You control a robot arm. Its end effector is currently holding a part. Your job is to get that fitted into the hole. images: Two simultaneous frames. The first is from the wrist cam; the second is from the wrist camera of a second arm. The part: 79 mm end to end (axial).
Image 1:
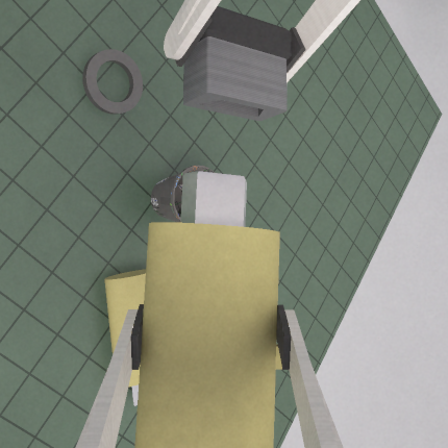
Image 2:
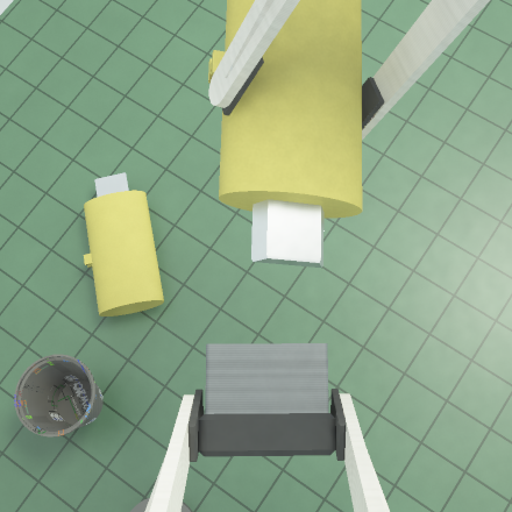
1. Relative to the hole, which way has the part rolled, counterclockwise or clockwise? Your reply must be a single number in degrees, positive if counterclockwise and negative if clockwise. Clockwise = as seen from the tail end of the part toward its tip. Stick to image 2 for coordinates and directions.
15
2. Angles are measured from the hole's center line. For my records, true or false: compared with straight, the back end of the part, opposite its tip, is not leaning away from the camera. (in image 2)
False
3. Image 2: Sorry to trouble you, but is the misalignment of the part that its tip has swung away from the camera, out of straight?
No
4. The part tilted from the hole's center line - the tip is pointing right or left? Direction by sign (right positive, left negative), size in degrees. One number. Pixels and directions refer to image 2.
-2
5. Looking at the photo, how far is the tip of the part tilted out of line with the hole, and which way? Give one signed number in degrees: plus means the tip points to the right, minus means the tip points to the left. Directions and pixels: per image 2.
-2°
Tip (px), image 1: [218, 175]
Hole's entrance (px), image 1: [236, 107]
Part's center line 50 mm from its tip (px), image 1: [209, 368]
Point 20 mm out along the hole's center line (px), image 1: [236, 178]
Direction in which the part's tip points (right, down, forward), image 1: [0.04, -0.99, 0.15]
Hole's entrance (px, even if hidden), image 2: [267, 345]
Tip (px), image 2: [290, 262]
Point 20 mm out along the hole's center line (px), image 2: [266, 261]
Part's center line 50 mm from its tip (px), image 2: [294, 69]
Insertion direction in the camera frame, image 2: [0.01, 0.98, -0.18]
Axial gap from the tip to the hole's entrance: 19.6 mm
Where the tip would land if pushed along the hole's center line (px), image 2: [291, 345]
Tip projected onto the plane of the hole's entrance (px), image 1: [218, 104]
